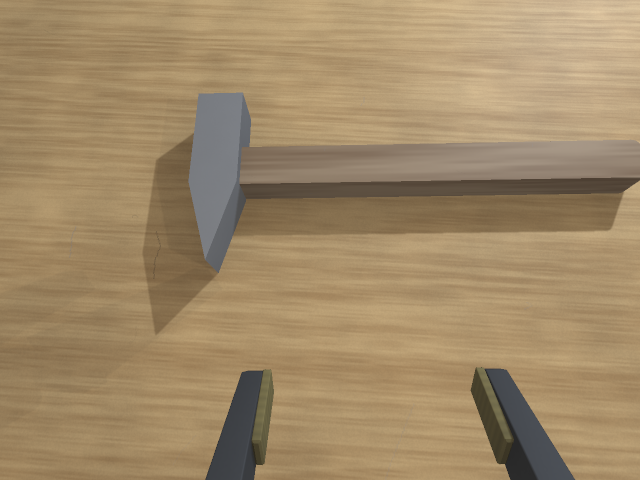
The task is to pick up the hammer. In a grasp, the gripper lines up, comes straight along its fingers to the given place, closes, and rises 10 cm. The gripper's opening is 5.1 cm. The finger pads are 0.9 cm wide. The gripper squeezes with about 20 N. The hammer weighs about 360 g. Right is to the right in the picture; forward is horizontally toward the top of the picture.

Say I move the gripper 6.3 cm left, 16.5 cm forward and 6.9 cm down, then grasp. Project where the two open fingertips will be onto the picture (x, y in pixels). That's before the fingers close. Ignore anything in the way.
(187, 66) and (279, 63)

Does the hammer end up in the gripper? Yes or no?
No
